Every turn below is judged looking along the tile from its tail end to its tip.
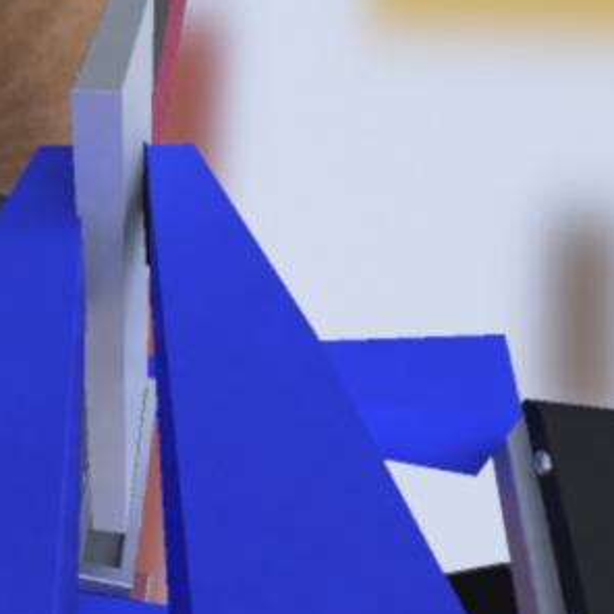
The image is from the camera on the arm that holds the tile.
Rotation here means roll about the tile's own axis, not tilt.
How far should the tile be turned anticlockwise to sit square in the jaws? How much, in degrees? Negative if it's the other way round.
8.4

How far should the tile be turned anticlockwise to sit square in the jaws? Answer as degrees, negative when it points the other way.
8.4
